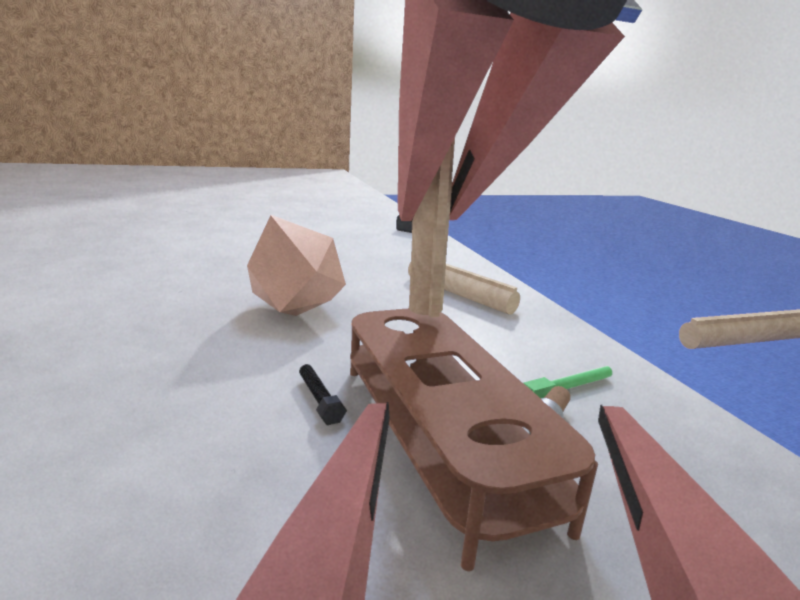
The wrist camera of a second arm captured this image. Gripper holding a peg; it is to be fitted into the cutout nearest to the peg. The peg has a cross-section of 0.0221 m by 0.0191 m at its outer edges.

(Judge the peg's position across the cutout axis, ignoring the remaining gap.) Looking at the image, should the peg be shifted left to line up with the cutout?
Yes
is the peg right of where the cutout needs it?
yes
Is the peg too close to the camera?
No.
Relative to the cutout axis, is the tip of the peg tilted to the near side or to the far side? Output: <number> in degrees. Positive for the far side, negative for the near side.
0.8
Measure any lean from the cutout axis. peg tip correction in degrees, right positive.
-1.7
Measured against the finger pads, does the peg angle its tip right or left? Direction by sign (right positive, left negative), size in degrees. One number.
2.4
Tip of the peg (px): (425, 308)
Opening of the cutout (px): (401, 323)
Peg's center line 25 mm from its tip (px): (428, 265)
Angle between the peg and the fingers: 32.6 degrees
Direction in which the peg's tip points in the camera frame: [-0.04, 0.93, 0.38]
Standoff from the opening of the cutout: 8 mm
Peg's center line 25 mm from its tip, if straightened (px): (429, 265)
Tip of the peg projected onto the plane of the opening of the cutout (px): (424, 321)
